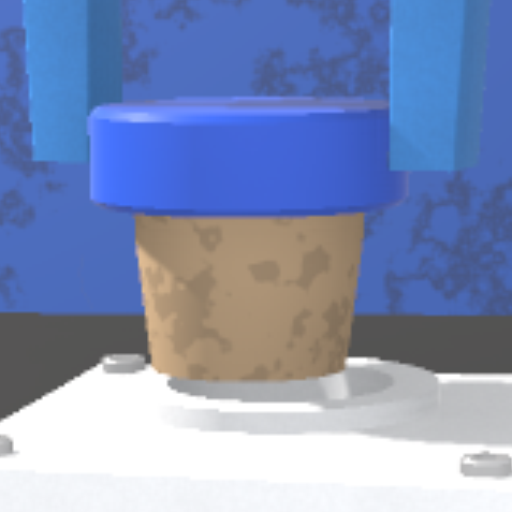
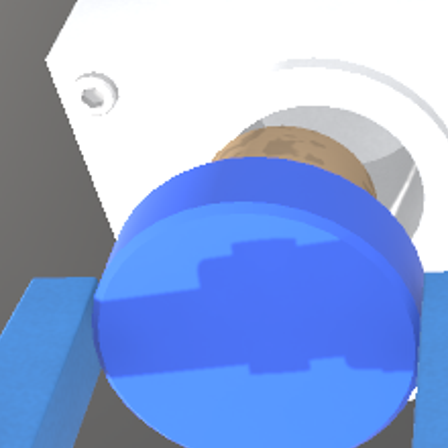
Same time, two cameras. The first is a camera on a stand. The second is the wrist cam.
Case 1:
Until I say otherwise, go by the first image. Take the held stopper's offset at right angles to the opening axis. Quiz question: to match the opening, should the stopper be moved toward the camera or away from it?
Toward it
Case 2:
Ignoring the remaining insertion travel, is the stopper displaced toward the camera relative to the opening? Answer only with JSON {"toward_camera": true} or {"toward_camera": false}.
{"toward_camera": false}
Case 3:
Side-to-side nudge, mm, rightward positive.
4.1 mm
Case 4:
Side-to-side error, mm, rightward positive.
-4.1 mm
